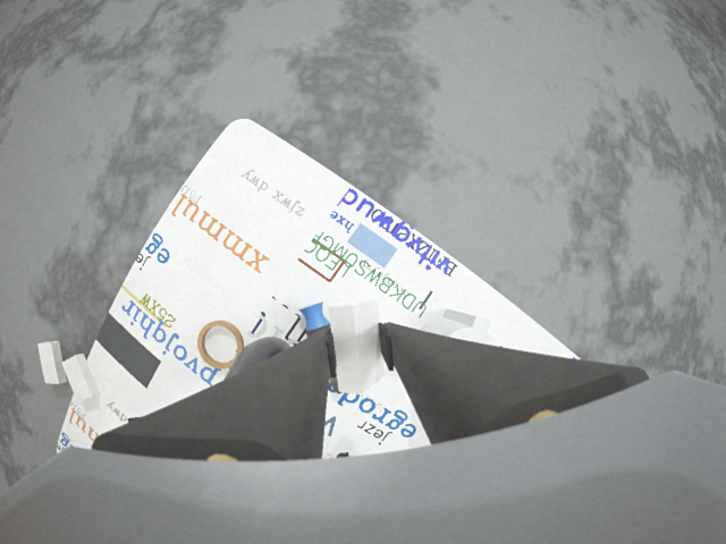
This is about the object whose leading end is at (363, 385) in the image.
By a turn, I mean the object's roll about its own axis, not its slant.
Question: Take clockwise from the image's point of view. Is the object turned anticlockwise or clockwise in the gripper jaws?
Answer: Clockwise
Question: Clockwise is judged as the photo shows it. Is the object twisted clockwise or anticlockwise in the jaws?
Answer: Clockwise
